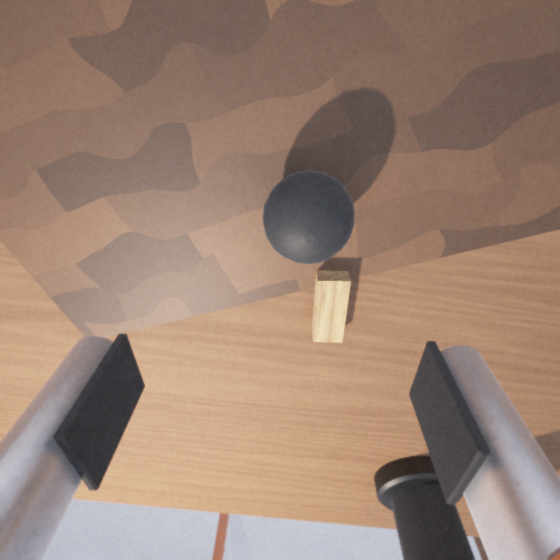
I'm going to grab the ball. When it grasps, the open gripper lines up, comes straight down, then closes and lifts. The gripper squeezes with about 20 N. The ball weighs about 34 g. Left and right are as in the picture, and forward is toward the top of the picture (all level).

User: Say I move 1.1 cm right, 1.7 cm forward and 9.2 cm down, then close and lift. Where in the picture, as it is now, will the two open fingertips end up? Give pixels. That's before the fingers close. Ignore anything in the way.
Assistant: [223, 197] and [388, 199]

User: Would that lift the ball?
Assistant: Yes.

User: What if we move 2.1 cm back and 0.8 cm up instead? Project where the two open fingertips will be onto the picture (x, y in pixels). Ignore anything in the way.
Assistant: [143, 427] and [409, 436]

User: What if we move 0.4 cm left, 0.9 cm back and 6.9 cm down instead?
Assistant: [189, 265] and [358, 268]

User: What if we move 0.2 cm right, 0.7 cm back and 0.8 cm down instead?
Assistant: [156, 357] and [409, 364]

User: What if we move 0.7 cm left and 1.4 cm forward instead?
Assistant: [100, 323] and [403, 330]

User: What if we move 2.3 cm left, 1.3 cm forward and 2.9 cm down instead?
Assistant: [96, 270] and [331, 274]

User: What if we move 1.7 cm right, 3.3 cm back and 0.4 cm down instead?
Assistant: [210, 417] and [439, 425]

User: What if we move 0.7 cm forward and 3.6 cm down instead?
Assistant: [170, 275] and [390, 280]

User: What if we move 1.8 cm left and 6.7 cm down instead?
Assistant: [155, 250] and [330, 253]
